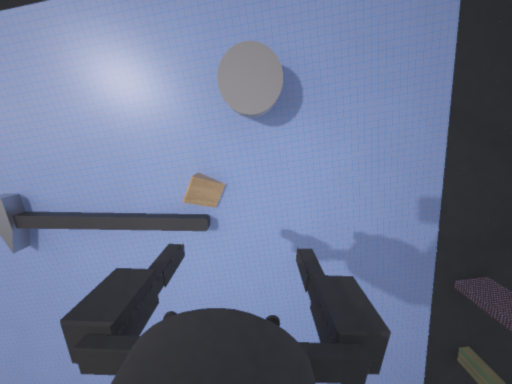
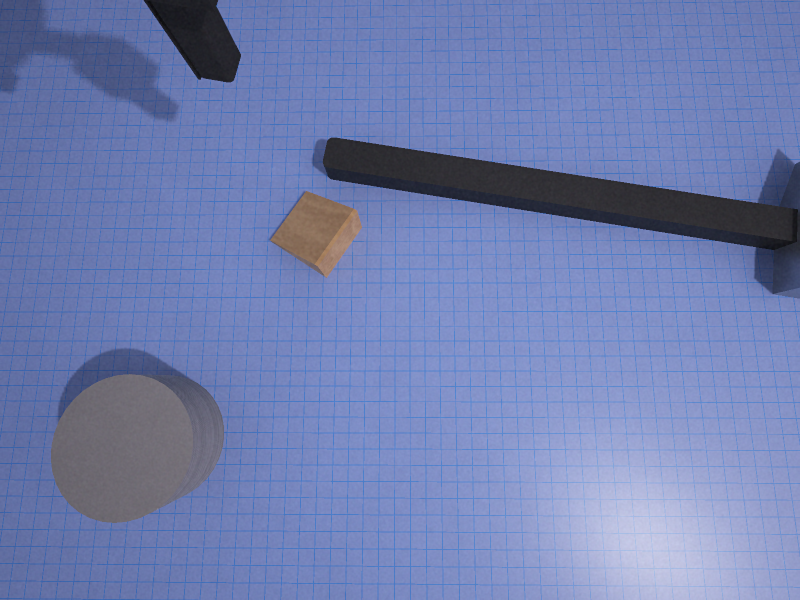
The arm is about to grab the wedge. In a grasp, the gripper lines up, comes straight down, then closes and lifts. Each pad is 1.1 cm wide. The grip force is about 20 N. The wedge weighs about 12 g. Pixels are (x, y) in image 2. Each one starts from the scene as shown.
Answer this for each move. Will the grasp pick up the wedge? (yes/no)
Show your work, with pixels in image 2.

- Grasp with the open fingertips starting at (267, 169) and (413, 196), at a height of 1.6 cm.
Way in: clear.
Between the pads: nothing. They close 0.5 cm to the side of it.
Answer: no

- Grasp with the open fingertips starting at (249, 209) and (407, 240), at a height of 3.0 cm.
Way in: clear.
Between the pads: nothing. They close 0.4 cm short of it.
Answer: no
